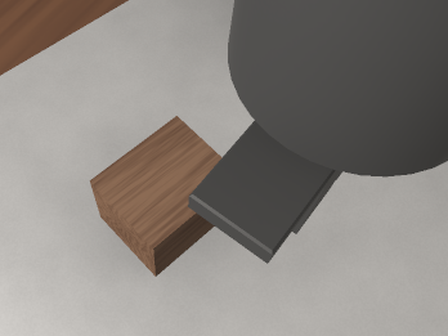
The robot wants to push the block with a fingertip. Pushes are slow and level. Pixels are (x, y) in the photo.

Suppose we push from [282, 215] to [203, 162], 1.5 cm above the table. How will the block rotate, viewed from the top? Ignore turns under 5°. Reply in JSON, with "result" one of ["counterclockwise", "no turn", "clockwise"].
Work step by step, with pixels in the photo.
In the photo, it goes mostly left.
The center of mass is at [166, 197].
The push's line passes above the center of mass.
Pushing left, above the center of mass, turns it counterclockwise.
Answer: {"result": "counterclockwise"}
